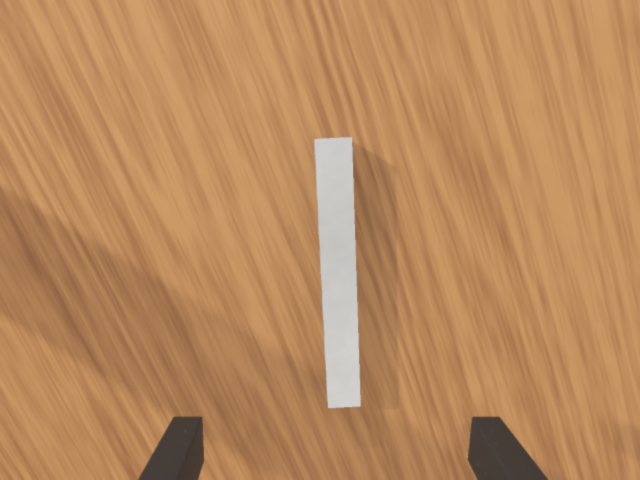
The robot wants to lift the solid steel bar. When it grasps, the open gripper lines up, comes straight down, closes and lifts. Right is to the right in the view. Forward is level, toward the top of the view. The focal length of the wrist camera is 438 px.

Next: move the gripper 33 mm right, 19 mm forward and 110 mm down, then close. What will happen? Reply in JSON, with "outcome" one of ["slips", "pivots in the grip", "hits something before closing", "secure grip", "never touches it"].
{"outcome": "secure grip"}

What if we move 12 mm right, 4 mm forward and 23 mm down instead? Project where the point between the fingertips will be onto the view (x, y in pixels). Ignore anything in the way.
(367, 385)

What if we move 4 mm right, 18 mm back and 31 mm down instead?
(343, 426)

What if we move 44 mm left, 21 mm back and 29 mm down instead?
(214, 440)

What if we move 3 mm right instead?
(348, 439)
